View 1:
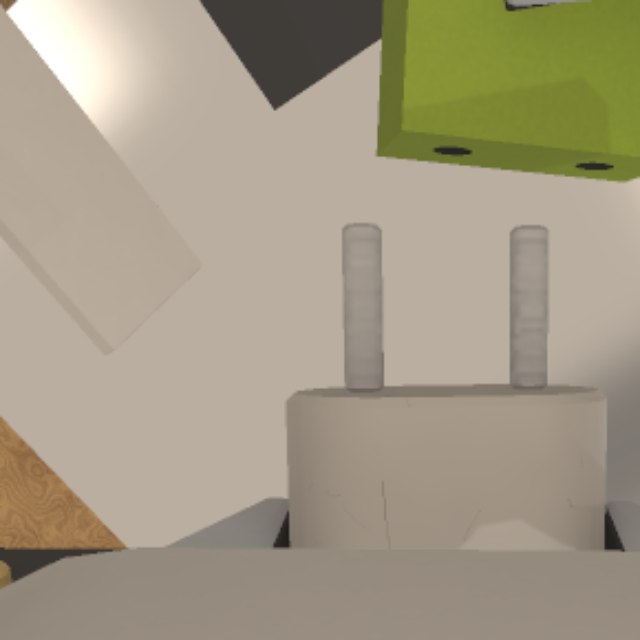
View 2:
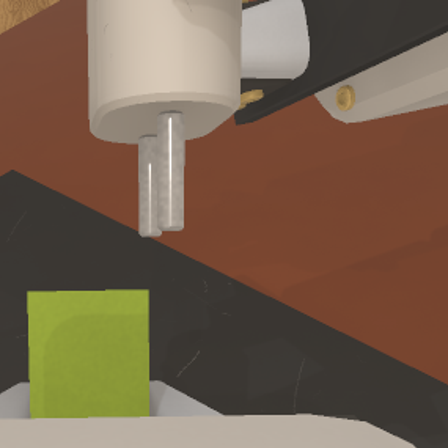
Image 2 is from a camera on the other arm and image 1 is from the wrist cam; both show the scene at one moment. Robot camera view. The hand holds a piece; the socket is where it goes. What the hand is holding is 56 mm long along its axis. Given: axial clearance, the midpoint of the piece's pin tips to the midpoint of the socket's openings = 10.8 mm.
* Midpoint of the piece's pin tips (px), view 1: (446, 225)
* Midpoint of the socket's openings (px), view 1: (524, 158)
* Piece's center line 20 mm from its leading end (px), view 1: (447, 404)
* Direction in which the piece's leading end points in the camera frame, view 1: [-0.01, -0.99, -0.14]
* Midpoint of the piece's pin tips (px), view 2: (159, 233)
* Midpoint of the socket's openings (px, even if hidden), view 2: (87, 294)
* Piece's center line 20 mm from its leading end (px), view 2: (159, 115)
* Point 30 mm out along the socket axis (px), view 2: (84, 99)
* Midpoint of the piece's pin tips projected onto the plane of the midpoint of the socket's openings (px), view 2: (160, 295)
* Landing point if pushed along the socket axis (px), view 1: (452, 126)

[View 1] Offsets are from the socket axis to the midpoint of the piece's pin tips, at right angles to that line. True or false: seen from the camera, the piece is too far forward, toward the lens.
True

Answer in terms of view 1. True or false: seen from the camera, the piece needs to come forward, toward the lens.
False

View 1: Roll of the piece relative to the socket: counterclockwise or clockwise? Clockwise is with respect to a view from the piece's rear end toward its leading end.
Counterclockwise

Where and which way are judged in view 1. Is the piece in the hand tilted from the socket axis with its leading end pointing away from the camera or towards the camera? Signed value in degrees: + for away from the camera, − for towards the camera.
-1

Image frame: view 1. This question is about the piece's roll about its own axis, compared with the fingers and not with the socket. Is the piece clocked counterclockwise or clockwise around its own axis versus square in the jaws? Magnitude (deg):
10° clockwise

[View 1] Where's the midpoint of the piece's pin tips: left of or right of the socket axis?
Left

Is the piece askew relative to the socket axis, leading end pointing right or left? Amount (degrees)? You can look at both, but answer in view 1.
3° left

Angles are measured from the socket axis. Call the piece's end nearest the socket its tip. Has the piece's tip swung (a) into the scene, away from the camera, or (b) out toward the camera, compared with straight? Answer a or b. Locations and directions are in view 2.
a

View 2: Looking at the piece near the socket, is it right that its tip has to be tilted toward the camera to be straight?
Yes
